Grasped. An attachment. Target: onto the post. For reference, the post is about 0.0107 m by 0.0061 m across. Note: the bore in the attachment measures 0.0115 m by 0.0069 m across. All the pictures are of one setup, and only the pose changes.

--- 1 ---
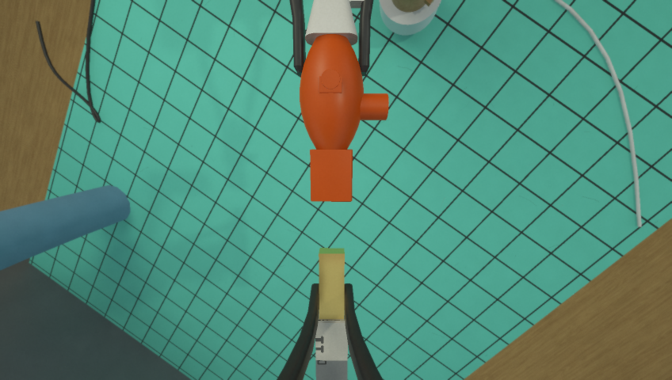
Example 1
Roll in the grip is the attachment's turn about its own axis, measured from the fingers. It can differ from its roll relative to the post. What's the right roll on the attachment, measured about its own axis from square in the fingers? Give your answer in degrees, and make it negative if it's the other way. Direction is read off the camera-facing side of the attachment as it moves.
0
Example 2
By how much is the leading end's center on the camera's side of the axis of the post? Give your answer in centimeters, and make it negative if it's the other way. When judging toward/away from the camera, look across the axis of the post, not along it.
0.0
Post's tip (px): (331, 250)
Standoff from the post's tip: 2.3 cm

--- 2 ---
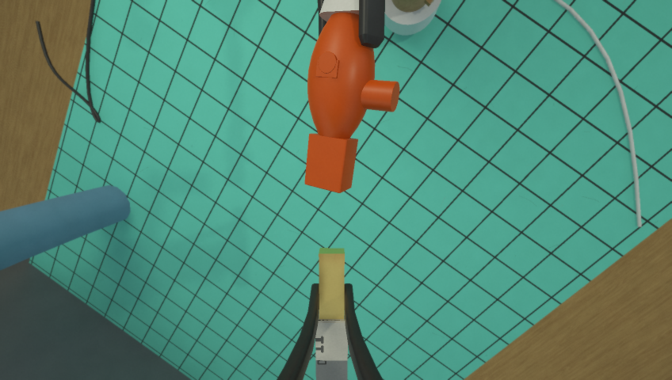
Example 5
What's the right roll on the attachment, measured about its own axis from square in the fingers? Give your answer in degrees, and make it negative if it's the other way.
31
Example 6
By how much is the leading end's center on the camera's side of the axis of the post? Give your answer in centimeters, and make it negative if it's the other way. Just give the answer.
0.0
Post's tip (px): (331, 250)
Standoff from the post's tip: 2.8 cm

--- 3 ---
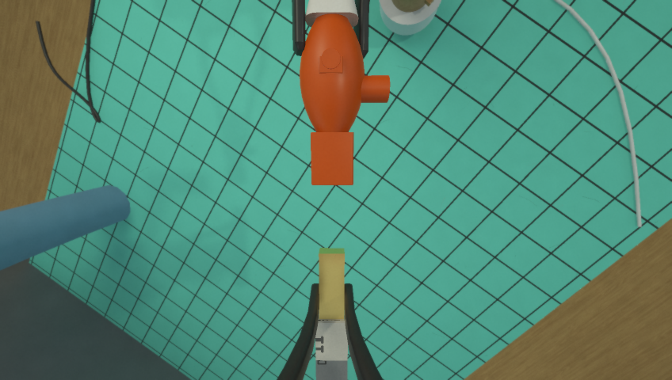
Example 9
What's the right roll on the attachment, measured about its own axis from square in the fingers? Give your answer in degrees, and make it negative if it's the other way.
-17
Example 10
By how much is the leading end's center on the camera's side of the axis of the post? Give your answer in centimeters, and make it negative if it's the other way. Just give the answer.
0.0
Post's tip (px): (331, 250)
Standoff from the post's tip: 2.9 cm

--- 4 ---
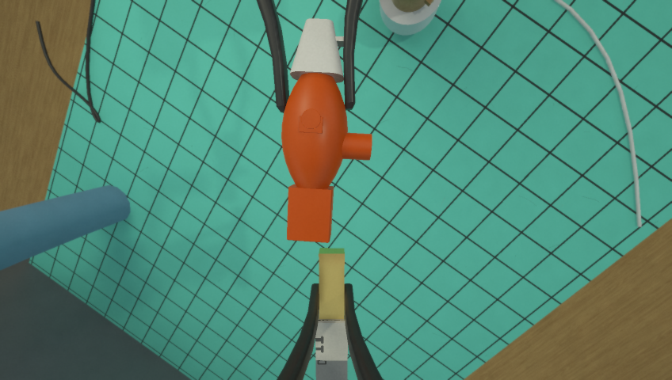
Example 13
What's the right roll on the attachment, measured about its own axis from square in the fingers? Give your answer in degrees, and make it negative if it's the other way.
0
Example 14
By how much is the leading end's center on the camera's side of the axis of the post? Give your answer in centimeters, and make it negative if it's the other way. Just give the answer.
0.6
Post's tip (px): (331, 250)
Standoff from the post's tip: 0.9 cm

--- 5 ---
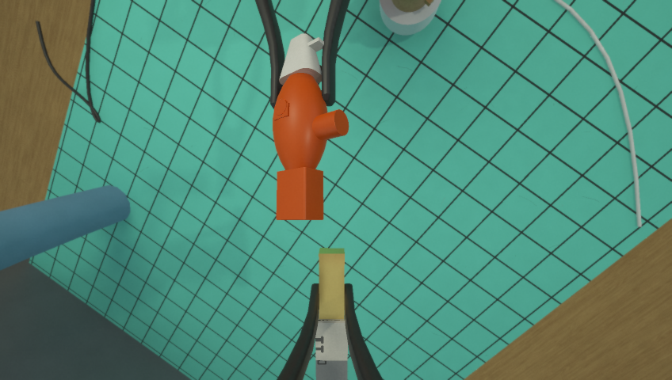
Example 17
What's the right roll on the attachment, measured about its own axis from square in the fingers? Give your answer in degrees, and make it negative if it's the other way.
-17
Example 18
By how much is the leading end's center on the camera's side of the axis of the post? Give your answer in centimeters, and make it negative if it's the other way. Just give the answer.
0.2
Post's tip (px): (331, 250)
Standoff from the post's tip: 1.4 cm

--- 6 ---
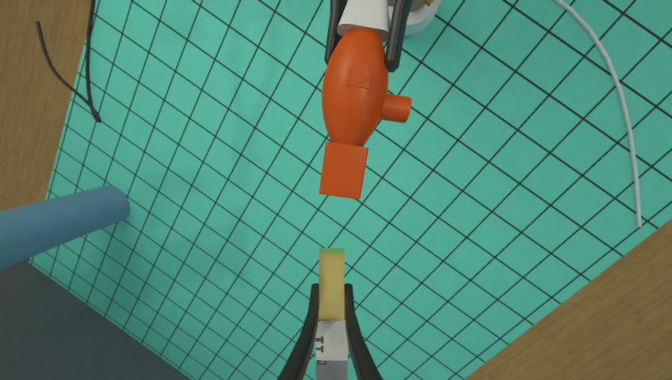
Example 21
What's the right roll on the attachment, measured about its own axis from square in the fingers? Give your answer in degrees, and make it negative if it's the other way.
26
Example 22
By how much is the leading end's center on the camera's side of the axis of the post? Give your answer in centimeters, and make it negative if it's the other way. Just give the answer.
0.1
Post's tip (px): (331, 250)
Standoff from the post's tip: 2.5 cm

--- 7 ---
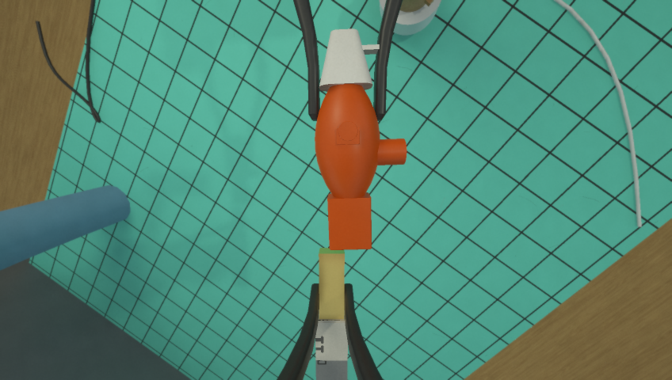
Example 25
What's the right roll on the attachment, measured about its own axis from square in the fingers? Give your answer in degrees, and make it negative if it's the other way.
0
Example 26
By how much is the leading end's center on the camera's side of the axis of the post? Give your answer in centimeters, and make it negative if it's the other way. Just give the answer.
0.5
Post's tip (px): (331, 250)
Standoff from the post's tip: 0.5 cm

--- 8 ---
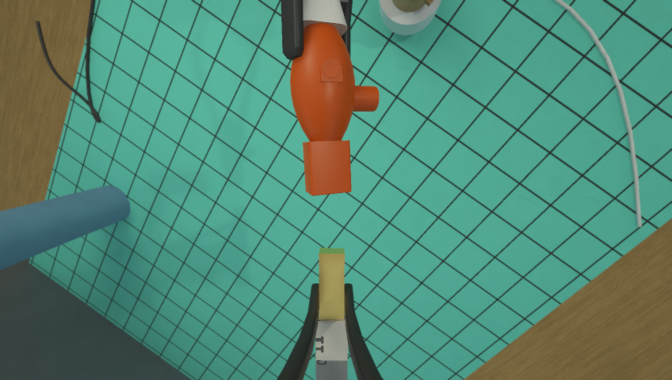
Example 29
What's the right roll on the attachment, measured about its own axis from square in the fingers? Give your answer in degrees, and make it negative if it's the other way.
-27
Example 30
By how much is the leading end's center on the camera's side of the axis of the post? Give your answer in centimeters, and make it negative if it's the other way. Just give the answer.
0.1
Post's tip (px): (331, 250)
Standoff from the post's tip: 2.6 cm
